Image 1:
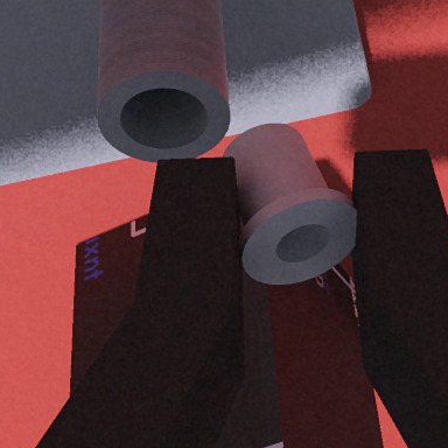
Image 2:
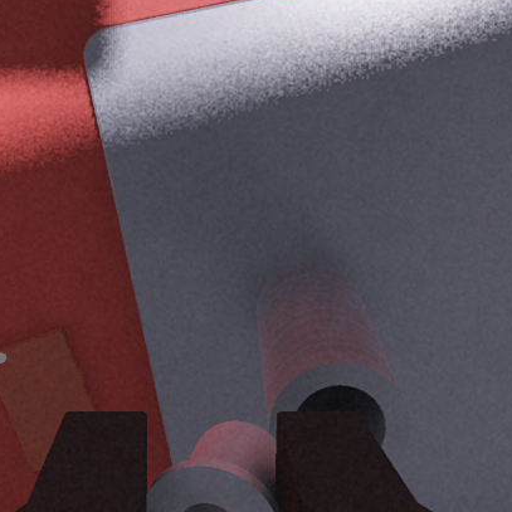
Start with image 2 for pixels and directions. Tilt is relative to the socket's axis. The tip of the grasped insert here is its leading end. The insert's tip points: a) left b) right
b
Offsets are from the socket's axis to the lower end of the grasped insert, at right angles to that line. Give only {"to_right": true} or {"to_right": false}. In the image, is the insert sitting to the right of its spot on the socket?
{"to_right": false}
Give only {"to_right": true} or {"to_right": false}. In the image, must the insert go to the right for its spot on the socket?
{"to_right": true}
